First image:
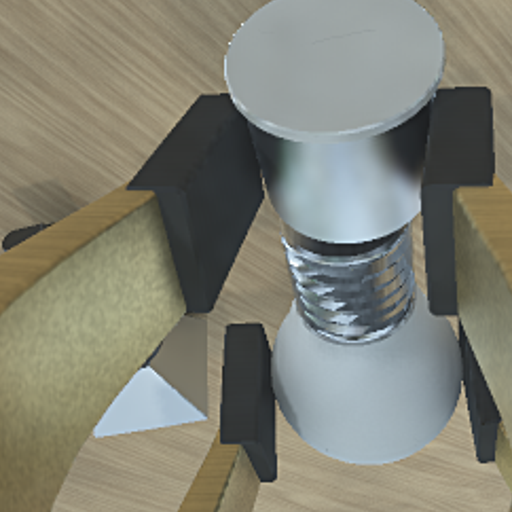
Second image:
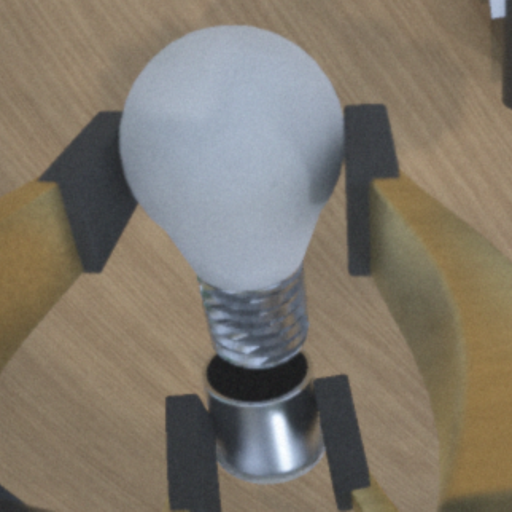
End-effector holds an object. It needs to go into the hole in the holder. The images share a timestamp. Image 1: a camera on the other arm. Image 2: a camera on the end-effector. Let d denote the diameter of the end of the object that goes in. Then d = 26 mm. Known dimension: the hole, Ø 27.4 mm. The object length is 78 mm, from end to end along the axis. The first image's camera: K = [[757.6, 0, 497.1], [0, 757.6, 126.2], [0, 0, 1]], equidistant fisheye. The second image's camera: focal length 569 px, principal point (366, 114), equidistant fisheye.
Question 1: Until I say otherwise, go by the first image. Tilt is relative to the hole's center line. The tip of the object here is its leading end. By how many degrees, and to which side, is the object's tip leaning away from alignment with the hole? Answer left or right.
2 degrees, right
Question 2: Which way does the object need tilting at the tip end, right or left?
Left
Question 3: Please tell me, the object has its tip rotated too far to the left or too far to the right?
Too far to the right.
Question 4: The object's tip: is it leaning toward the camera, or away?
away
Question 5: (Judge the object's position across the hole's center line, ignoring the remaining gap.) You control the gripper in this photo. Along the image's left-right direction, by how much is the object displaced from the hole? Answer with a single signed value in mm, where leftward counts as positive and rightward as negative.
+2.3 mm
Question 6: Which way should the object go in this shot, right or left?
It should go right.
